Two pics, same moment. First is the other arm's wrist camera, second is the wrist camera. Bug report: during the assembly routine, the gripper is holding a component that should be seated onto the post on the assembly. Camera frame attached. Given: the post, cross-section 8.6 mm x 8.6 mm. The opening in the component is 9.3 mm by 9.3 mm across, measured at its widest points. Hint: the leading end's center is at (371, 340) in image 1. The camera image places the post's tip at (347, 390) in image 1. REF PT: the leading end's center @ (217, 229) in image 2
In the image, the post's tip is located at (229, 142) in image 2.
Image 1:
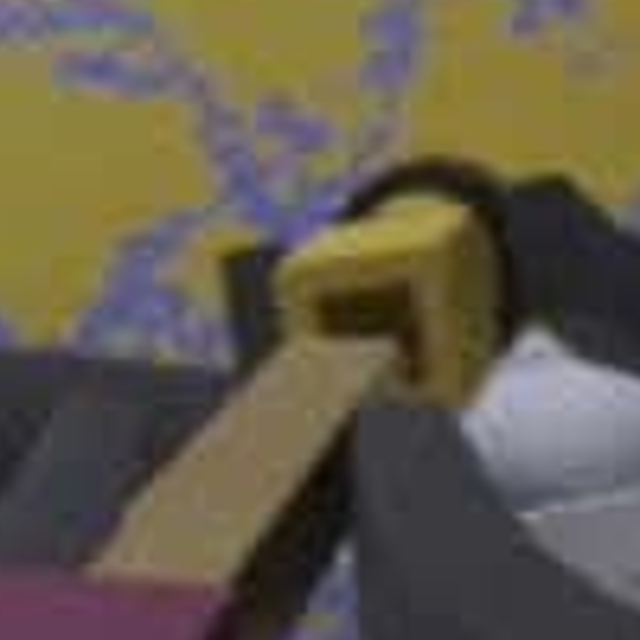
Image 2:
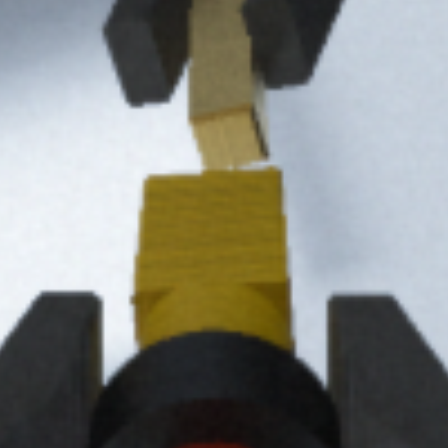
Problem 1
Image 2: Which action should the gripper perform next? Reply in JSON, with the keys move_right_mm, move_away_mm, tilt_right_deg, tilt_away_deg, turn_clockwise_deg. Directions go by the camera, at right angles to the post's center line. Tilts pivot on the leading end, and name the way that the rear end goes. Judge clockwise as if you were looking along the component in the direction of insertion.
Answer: {"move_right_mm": 1.5, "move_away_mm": 0.0, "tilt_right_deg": 0, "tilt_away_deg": 1, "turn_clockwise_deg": -11}
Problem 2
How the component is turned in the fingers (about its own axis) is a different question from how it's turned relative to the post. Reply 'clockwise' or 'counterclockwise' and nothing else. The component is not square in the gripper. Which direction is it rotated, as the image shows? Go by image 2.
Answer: counterclockwise
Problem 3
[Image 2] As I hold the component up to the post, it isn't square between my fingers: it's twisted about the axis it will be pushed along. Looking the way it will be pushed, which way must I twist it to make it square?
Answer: Clockwise
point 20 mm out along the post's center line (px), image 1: (387, 337)
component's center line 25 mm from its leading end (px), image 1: (413, 292)
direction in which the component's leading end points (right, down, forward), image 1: [-0.22, -0.02, -0.98]
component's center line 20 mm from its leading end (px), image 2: (216, 335)
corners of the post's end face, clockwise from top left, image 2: (194, 124), (248, 111), (263, 159), (209, 171)
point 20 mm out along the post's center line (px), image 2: (230, 229)
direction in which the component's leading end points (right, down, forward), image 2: [0.00, -0.36, 0.93]
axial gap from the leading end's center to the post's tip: 20.0 mm
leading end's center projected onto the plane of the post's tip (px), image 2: (217, 142)
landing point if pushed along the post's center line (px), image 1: (330, 393)
